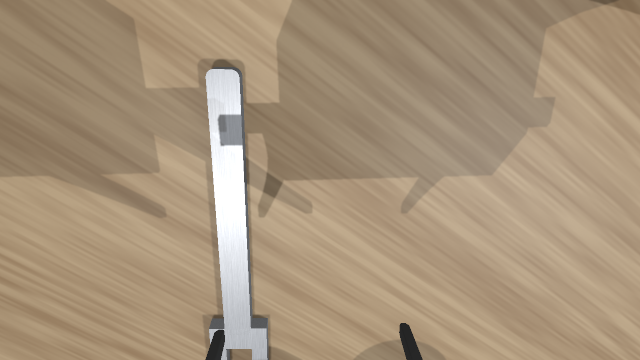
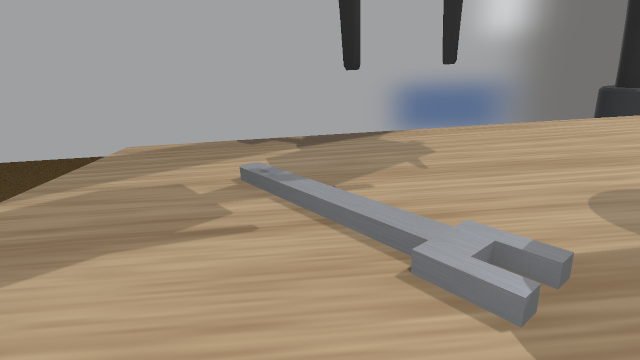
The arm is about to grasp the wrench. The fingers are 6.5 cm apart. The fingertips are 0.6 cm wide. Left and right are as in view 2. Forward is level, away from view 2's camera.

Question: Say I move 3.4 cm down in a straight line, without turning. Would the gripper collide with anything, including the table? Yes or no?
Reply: No
